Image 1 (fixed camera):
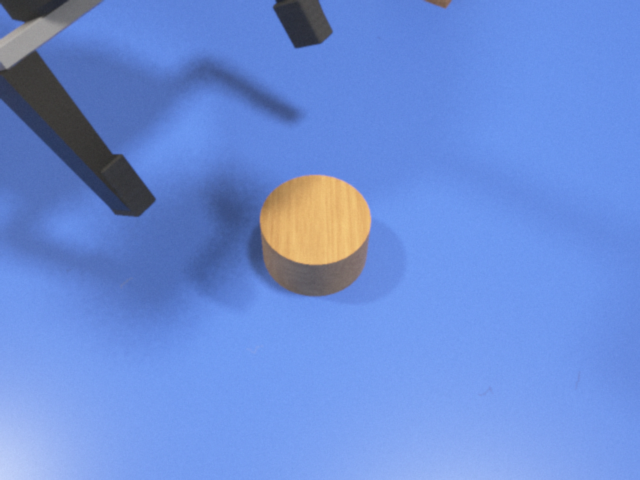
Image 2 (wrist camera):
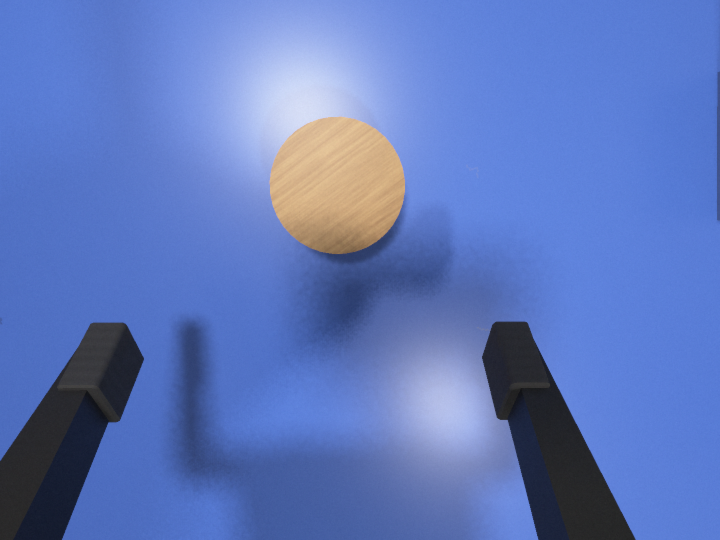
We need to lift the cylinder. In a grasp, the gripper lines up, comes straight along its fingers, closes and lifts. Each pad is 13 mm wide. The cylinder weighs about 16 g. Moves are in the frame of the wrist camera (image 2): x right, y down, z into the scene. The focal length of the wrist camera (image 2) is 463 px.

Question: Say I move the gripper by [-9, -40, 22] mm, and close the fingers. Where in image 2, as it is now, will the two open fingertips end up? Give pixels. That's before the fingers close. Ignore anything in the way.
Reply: [142, 197] and [438, 198]

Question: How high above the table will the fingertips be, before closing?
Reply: 16 mm

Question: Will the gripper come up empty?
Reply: No

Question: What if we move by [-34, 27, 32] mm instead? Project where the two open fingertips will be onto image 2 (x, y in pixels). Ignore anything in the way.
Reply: [79, 409] and [357, 408]

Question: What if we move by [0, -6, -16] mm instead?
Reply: [101, 324] and [506, 323]
